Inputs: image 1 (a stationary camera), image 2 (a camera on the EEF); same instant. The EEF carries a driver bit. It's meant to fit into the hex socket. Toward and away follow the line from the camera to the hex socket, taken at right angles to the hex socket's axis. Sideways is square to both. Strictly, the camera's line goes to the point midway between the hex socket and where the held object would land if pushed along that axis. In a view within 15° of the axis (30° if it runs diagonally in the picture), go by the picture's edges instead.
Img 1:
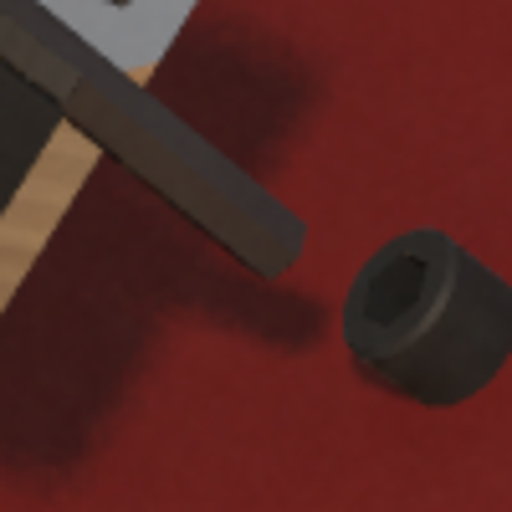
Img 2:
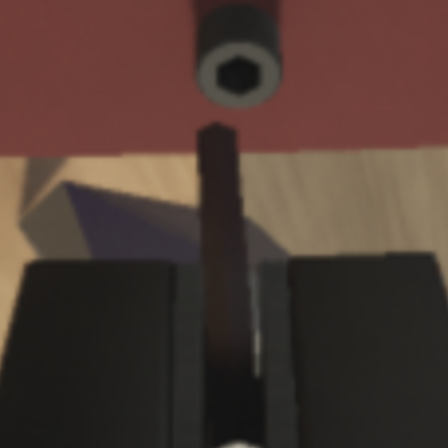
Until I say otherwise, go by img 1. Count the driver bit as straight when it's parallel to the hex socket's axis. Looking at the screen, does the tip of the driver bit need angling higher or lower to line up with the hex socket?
Higher

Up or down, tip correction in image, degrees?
Up 2°

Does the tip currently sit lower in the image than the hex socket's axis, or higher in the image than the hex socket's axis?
lower

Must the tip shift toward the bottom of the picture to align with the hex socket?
no

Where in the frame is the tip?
[281, 251]

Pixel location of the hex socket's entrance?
[394, 289]

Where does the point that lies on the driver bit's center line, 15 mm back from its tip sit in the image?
[92, 94]

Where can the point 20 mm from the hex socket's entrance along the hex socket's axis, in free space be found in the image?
[144, 96]

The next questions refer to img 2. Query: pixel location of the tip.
[216, 137]

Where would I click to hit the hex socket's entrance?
[239, 76]

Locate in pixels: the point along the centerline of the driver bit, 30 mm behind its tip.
[234, 412]

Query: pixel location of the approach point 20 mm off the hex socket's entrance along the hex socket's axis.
[244, 227]

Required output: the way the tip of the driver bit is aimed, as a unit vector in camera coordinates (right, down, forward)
[-0.06, -0.51, 0.86]

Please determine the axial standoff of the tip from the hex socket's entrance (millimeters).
8 mm

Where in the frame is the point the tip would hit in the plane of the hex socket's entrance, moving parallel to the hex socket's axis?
[215, 81]

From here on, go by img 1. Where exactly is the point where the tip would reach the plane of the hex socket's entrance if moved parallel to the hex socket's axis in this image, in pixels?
[379, 326]
